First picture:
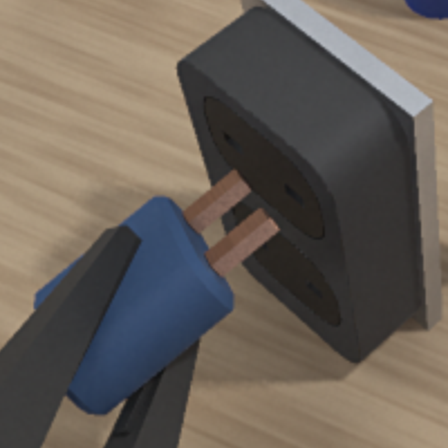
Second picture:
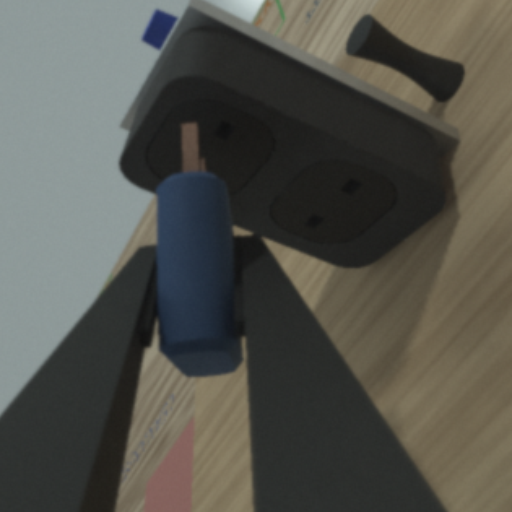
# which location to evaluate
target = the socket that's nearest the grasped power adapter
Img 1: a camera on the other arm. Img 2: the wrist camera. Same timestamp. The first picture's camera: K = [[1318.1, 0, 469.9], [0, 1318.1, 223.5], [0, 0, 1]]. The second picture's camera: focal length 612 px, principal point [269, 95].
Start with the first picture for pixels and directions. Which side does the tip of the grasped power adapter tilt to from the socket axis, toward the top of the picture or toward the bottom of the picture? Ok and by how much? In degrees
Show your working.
Tip at [257, 197]
30 mm back along its center line: [156, 280]
If it were straight, that would be at [155, 279]
The difference has a component of 1.7 px toward the bottom of the picture
At about 4.46 px/mm, that's 1.7 / 4.46 = 0.4 mm
Its tail end leans asin(0.4 / 30) = 1° that way, so its tip points toward the top of the picture
Answer: 1 degree up
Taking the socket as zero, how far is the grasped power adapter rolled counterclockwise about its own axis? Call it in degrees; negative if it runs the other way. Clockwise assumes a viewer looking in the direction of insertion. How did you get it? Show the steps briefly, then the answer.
Across its tip, its midline runs from [252, 191] to [262, 203]
Matched to the socket, that would run from [254, 194] to [260, 200]
So it's rolled about 30° counterclockwise
Answer: 30
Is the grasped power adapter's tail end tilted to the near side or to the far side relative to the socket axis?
Far side
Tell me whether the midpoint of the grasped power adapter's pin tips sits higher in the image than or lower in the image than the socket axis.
Lower
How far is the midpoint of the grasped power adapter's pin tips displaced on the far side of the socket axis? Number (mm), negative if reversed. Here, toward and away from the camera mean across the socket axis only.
-11.4
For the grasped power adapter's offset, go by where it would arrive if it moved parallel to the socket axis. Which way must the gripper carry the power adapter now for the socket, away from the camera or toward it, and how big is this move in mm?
Away from the camera, 11.4 mm.
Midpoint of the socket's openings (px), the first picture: [263, 169]
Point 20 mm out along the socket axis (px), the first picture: [199, 219]
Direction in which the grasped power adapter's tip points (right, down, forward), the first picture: [0.77, -0.64, 0.04]
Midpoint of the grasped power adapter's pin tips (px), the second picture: [194, 145]
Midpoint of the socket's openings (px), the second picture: [208, 151]
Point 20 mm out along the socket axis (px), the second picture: [197, 203]
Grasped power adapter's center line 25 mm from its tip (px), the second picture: [198, 231]
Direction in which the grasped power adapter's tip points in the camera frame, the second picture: [-0.10, -0.85, 0.51]
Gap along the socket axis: 9.0 mm
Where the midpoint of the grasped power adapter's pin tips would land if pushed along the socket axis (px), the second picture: [200, 123]
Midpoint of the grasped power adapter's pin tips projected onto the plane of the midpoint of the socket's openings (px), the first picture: [286, 174]
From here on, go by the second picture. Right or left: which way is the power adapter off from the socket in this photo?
It's off to the left.
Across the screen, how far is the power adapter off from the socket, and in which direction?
4.3 mm to the left
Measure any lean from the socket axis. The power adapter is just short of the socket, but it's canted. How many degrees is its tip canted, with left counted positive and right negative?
+14°
